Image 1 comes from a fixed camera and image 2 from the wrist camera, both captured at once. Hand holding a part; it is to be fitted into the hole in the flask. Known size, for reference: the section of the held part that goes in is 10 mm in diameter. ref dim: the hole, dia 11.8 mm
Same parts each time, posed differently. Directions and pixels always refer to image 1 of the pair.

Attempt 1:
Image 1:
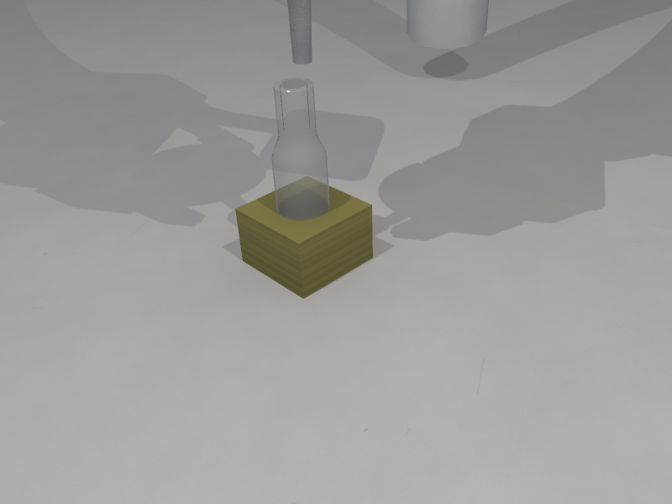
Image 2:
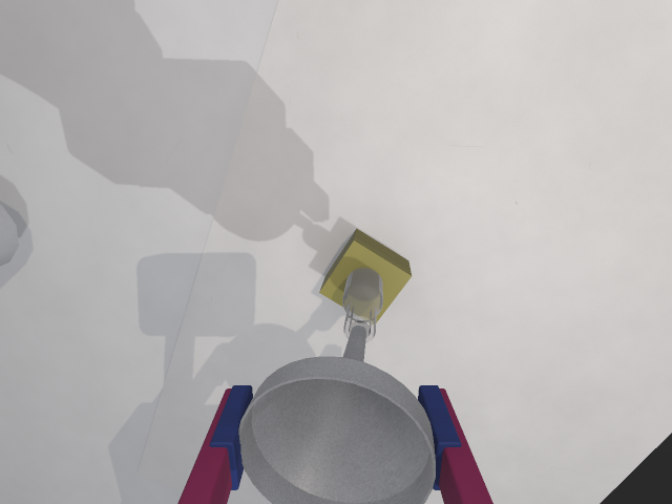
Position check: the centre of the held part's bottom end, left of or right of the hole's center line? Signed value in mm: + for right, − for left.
5
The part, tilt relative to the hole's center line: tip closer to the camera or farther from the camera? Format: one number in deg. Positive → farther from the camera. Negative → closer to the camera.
-3
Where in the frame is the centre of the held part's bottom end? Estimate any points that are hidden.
(302, 61)
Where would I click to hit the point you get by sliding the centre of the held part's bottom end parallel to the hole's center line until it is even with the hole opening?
(304, 84)

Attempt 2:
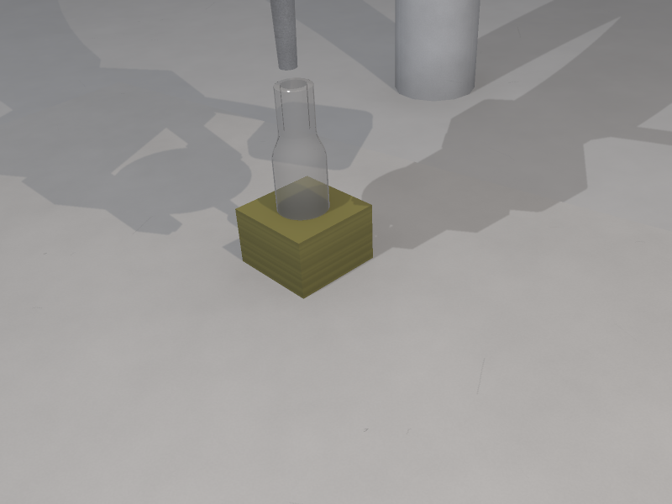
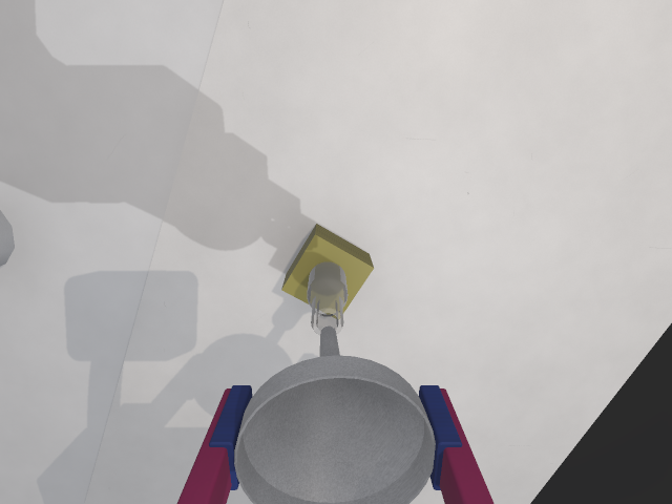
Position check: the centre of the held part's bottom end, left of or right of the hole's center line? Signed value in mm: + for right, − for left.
-2
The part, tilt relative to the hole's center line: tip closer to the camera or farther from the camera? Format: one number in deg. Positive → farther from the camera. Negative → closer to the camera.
2
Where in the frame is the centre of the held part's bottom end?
(288, 67)
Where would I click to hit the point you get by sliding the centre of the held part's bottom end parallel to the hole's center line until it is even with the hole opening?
(289, 84)

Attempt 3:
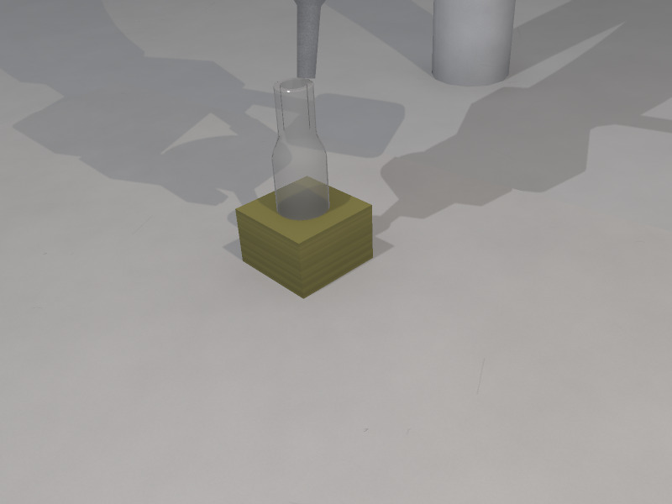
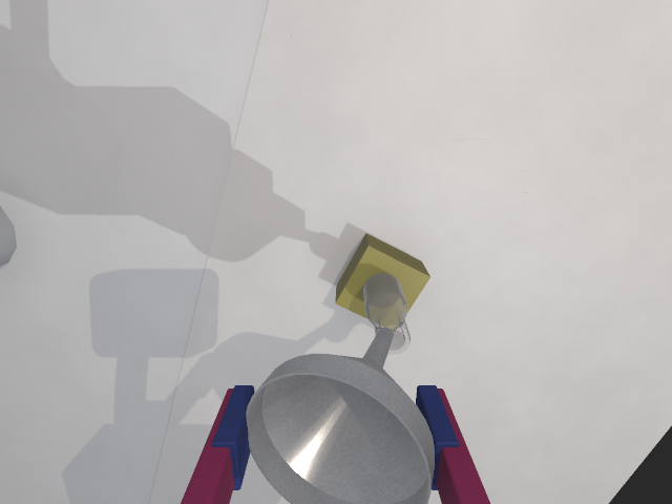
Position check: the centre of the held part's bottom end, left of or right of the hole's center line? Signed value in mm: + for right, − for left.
6
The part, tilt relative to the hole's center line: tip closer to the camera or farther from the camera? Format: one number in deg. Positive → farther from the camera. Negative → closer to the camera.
-18
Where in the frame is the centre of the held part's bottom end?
(306, 78)
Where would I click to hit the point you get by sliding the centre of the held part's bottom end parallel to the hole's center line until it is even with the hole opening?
(306, 81)

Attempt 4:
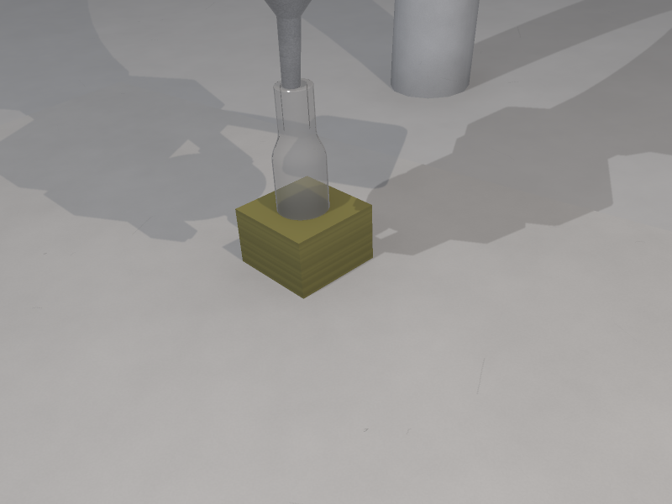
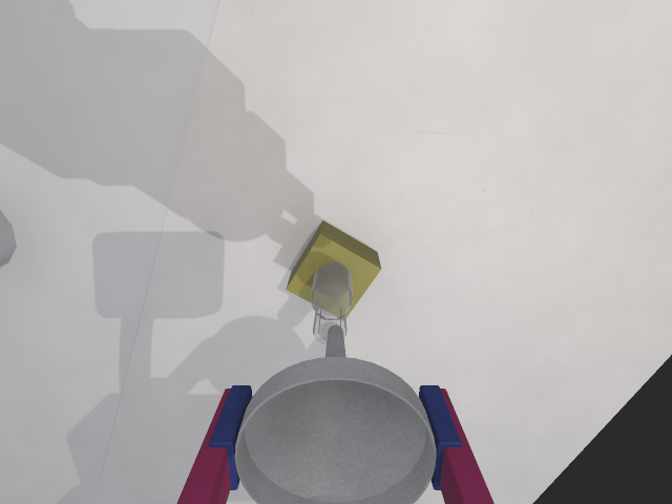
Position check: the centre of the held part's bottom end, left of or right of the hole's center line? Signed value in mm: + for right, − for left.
-1
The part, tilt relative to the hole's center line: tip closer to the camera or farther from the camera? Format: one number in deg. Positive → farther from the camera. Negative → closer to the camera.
2
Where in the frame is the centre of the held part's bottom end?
(291, 85)
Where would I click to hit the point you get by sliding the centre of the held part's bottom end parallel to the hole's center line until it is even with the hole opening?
(291, 86)
